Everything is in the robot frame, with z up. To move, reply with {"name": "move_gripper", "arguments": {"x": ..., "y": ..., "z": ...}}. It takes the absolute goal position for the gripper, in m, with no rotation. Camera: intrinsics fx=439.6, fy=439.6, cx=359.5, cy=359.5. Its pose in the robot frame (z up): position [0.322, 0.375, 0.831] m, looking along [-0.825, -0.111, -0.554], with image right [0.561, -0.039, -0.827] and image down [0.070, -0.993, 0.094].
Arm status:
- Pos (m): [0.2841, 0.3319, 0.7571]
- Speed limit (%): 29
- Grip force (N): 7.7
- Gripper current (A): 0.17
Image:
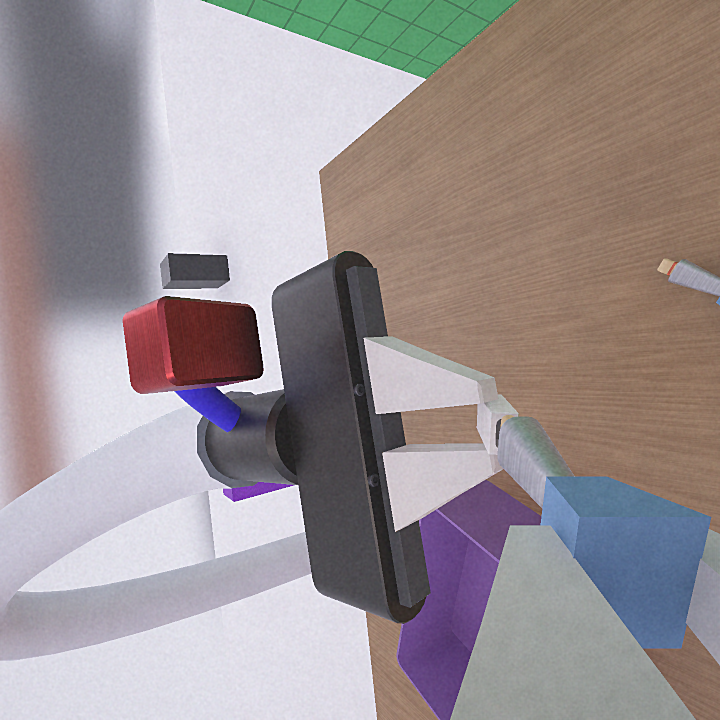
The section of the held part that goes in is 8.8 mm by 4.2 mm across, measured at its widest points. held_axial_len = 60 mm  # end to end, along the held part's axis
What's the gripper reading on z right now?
0.7571
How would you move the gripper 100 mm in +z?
{"name": "move_gripper", "arguments": {"x": 0.2841, "y": 0.3319, "z": 0.8571}}
